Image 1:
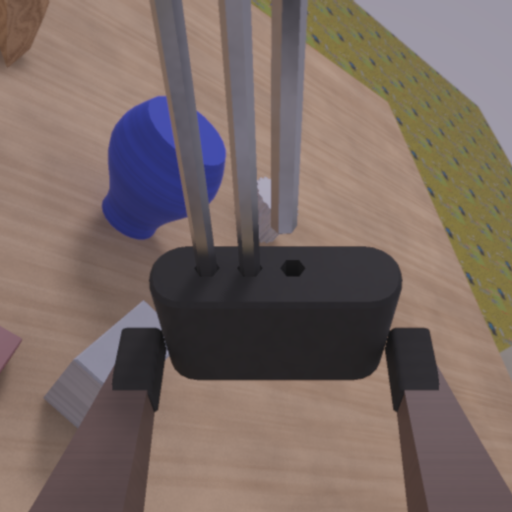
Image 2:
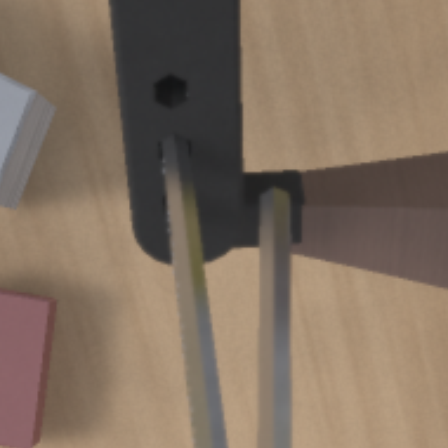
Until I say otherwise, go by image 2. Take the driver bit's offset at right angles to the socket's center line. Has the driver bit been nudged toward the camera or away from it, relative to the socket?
Away from it
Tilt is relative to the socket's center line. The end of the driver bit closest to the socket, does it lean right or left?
It leans right.
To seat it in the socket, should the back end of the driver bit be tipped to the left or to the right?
right
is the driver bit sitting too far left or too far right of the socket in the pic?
too far right
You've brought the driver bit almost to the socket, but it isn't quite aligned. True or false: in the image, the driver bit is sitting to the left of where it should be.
False
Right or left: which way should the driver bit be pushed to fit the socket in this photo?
It should be pushed to the left.
